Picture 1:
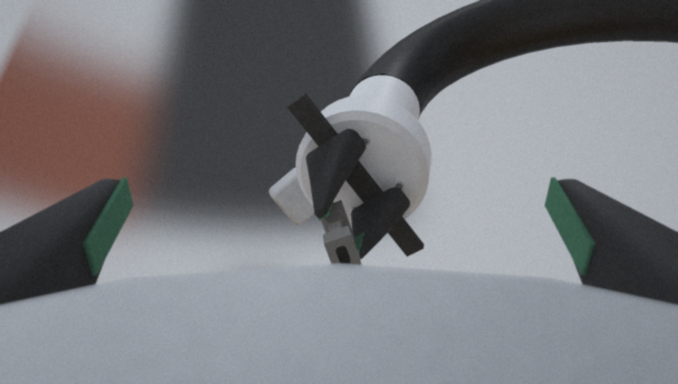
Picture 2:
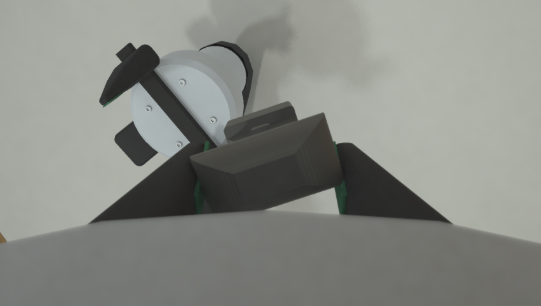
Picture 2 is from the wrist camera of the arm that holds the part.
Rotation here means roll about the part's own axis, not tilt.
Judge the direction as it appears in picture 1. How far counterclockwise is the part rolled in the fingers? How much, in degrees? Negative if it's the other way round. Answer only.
-18.4

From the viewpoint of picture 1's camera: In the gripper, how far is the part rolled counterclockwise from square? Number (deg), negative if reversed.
-18.4

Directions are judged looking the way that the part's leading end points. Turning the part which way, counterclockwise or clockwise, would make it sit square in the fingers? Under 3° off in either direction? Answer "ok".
clockwise
